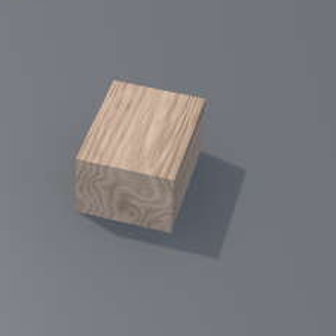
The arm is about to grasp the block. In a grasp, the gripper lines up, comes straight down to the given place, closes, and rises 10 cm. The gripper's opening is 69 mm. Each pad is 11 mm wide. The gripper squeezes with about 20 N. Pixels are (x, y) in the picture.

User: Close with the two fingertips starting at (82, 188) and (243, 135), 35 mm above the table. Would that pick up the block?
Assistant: No
